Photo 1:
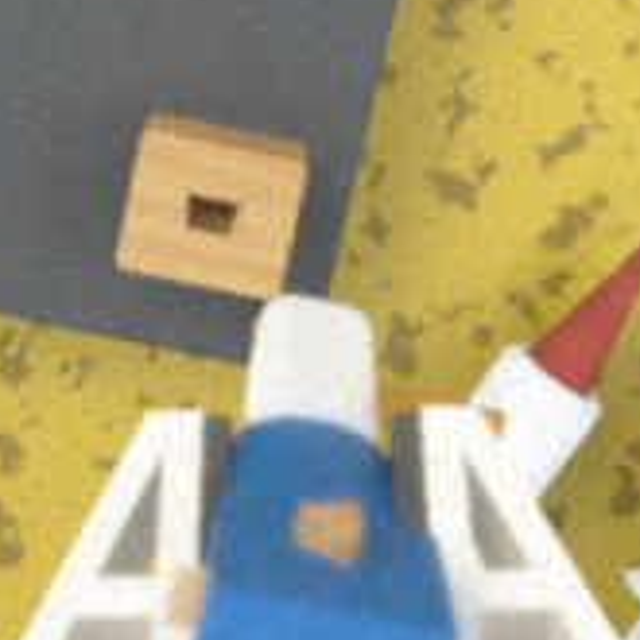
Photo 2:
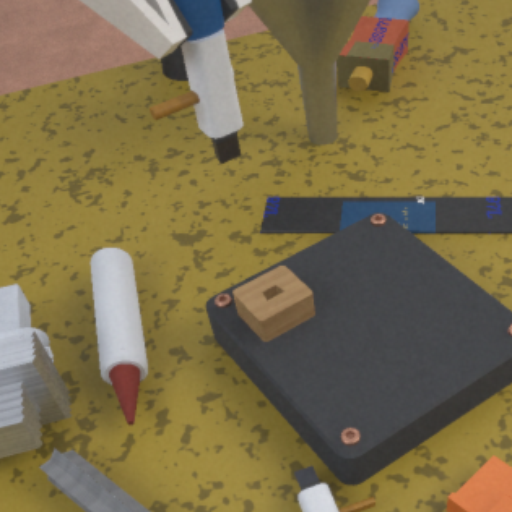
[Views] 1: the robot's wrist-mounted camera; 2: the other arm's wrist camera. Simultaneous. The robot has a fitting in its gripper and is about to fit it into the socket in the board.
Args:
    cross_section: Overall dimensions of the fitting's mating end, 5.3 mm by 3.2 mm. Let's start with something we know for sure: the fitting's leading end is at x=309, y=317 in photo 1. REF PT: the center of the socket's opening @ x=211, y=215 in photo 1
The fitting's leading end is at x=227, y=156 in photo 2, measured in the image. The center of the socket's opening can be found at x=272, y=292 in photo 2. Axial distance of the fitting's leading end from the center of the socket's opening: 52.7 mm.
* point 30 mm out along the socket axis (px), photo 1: x=195, y=302
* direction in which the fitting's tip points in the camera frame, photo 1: [0.01, -0.22, 0.98]
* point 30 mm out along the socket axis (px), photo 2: x=256, y=206
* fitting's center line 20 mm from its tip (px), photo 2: x=209, y=69
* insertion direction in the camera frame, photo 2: [0.04, 0.61, 0.79]
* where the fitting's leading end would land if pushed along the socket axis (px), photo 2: x=262, y=322
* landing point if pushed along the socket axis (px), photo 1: x=306, y=159

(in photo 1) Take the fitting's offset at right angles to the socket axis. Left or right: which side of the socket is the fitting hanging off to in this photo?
right

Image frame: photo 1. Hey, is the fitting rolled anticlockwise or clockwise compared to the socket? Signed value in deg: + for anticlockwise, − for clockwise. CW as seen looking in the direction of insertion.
0.0

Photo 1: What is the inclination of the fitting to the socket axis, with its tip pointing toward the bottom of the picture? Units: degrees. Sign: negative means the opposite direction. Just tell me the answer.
0.1

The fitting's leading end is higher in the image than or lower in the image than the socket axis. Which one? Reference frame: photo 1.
higher

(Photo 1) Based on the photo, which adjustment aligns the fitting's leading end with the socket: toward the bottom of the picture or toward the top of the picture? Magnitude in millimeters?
6.3 mm down
